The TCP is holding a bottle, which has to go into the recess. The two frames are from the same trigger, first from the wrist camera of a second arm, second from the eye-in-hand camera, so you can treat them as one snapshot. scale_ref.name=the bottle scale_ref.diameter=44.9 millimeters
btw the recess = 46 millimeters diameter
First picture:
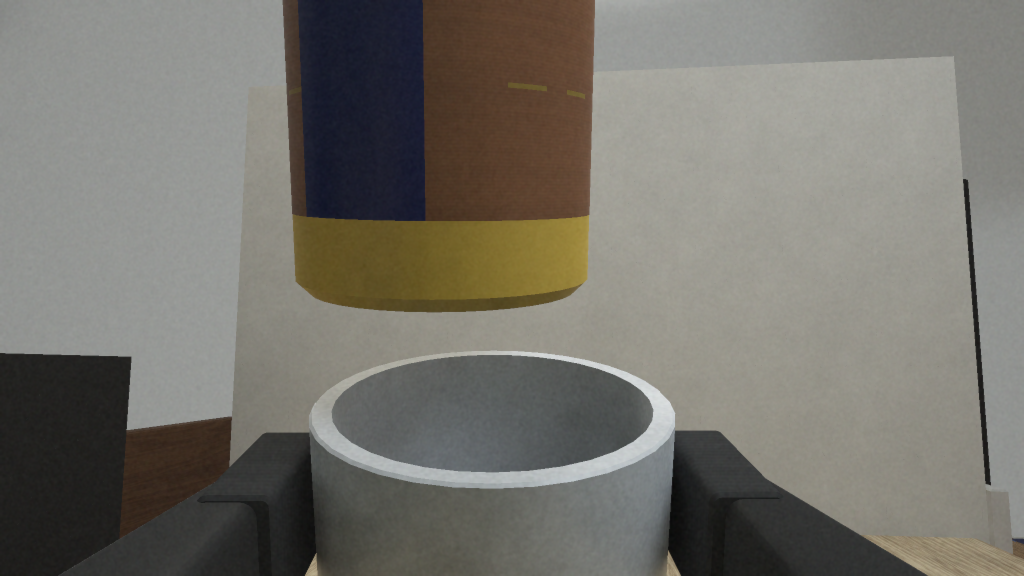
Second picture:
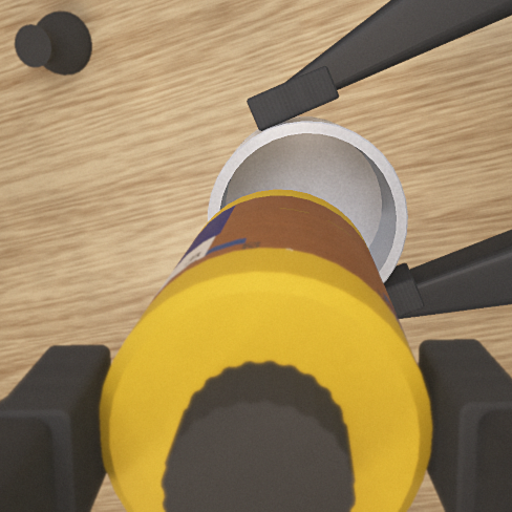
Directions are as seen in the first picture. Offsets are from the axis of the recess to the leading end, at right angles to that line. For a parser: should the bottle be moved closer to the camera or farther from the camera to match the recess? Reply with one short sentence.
It should be moved closer to the camera.
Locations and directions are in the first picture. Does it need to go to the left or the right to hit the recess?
right
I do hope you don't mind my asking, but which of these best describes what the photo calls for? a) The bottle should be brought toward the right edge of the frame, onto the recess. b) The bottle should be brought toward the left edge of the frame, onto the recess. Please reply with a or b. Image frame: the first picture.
a
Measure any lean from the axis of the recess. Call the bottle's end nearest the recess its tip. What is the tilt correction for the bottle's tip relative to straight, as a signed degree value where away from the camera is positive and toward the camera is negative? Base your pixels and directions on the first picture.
+2°
